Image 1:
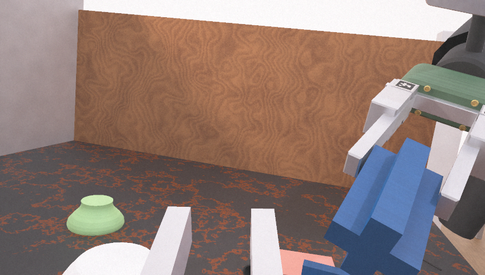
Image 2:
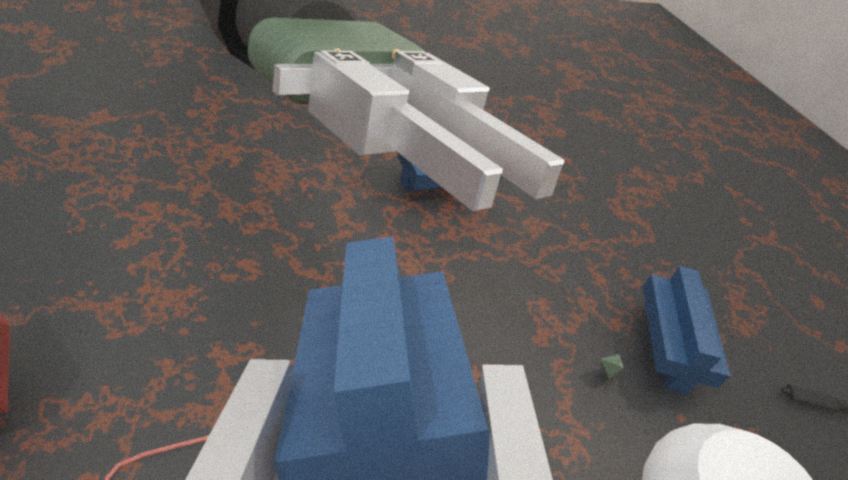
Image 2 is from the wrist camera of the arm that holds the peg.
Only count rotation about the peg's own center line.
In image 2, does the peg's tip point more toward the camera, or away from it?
away
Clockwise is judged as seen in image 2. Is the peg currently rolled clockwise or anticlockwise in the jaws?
anticlockwise
